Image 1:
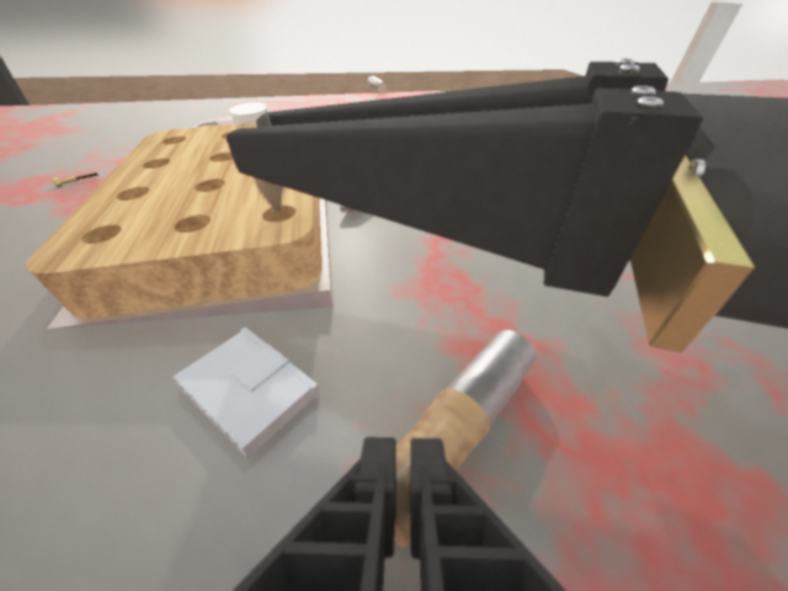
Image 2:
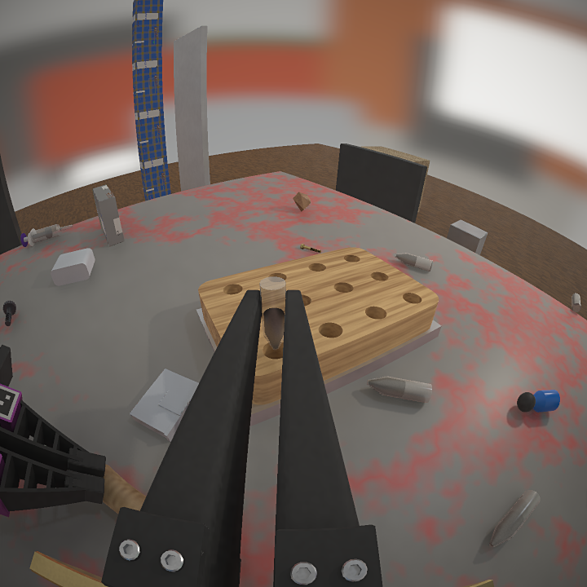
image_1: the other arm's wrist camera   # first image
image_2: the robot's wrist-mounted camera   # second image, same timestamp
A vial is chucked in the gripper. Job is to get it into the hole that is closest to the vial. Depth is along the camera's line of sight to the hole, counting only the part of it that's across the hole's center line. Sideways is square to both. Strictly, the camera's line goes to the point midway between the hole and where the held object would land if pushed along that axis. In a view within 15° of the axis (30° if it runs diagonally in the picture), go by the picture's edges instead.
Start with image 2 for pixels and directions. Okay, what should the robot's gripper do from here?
It's lined up and straight, so slide it straight in.
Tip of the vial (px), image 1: (278, 211)
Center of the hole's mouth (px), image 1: (279, 213)
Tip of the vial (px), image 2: (275, 348)
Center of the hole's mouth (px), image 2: (275, 349)
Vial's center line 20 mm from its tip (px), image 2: (274, 317)
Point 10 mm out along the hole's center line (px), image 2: (275, 335)
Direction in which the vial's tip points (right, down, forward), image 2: [0.00, 0.84, 0.53]
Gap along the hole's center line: 0.8 mm
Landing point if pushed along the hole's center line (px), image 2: (275, 349)
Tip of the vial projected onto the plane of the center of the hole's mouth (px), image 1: (278, 213)
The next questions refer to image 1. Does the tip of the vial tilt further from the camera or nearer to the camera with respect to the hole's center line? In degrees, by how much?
0°
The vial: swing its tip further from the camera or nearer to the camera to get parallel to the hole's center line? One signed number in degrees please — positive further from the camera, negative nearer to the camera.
0
